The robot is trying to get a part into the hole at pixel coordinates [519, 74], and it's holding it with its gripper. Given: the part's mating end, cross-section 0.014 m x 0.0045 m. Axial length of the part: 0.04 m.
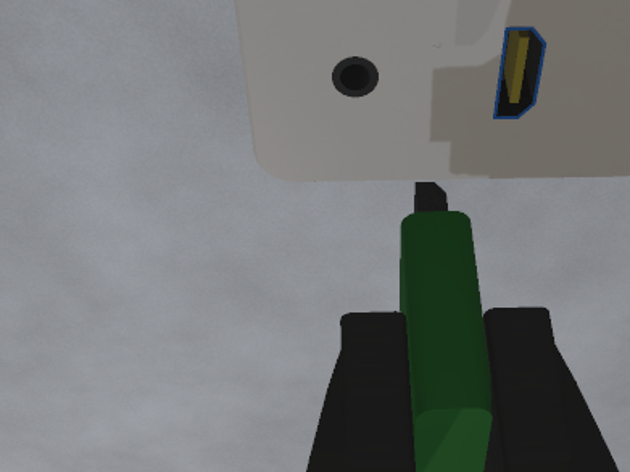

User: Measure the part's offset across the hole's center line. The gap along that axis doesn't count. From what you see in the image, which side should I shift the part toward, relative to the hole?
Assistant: The right
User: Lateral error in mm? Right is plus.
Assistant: -16 mm
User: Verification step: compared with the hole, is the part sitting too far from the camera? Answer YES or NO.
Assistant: YES
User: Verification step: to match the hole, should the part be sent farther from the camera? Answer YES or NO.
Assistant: NO
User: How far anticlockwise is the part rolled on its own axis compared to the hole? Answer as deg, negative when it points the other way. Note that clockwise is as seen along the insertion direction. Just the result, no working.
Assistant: 1
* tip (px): (429, 217)
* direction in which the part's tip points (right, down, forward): [-0.02, -0.81, 0.58]
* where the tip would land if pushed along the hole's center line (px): (421, 132)
